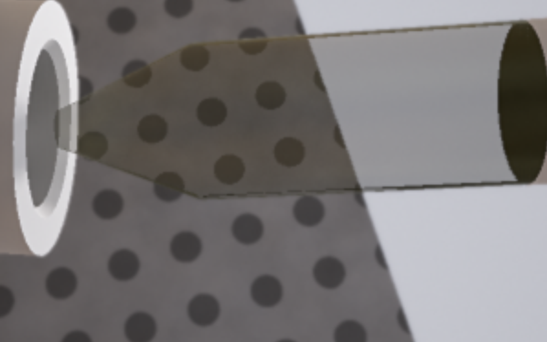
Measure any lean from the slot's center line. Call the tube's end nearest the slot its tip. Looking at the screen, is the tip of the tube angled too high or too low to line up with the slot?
Too low
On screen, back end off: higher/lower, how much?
Higher, 6.1°
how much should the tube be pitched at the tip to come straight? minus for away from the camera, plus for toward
+3.6°
